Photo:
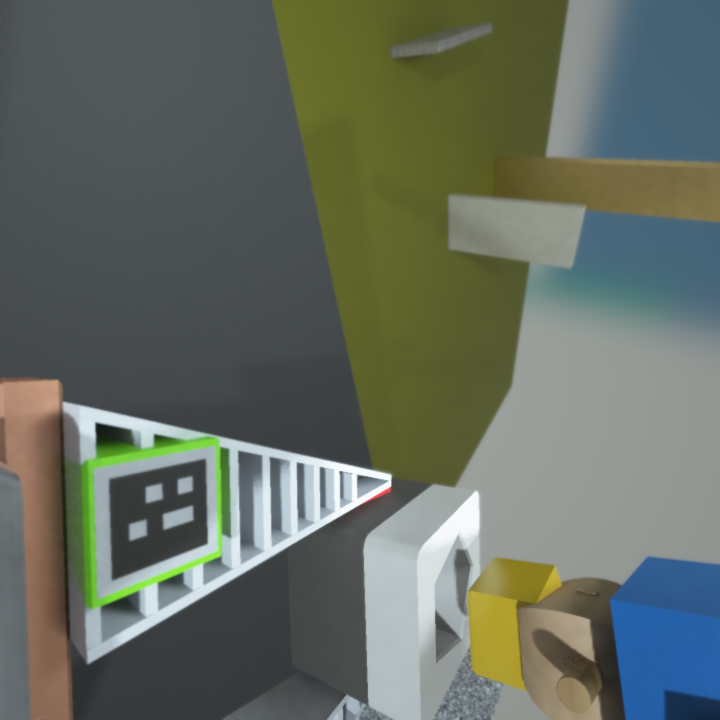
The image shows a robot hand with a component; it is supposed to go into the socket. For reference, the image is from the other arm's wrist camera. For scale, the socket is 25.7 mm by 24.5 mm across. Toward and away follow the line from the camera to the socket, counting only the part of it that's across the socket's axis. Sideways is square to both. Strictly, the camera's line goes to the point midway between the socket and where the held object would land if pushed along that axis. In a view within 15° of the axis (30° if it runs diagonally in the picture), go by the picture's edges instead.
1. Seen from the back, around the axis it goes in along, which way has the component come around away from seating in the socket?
Clockwise
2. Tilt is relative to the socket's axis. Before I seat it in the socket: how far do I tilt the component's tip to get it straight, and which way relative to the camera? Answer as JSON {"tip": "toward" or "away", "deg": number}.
{"tip": "toward", "deg": 10}
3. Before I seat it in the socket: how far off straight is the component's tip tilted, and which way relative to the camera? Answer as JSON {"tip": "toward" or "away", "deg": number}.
{"tip": "away", "deg": 10}
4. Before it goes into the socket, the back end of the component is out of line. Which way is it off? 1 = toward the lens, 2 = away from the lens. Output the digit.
1
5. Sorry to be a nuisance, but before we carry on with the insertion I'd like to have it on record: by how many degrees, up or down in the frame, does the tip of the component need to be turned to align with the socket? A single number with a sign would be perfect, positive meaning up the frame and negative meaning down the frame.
+4°
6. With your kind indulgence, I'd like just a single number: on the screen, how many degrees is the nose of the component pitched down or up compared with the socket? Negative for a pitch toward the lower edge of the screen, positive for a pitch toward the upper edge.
-4°
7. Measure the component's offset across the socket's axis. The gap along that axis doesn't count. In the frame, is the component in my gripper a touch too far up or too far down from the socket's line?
down
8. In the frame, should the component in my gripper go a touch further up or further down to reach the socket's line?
up
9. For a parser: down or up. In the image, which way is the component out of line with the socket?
down
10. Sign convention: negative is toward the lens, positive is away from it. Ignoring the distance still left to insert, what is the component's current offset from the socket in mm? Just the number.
1.6
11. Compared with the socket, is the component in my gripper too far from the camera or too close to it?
It's too far from the camera.
